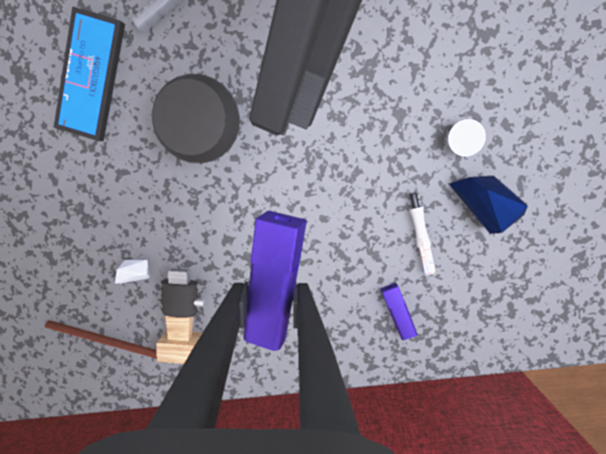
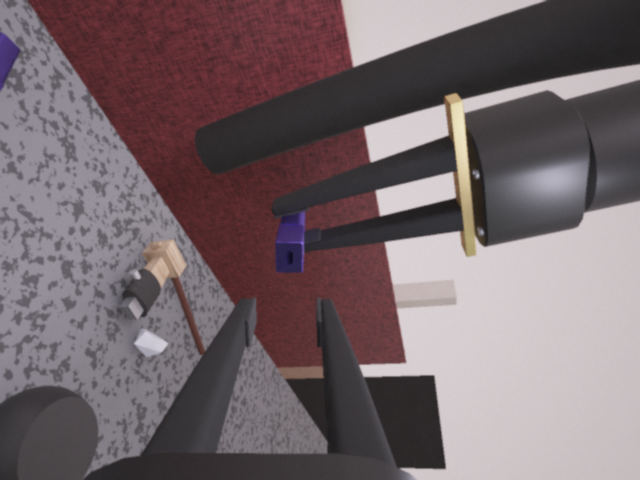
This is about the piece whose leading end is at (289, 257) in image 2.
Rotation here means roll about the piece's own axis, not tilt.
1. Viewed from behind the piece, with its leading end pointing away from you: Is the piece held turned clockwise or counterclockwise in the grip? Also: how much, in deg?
18 deg counterclockwise
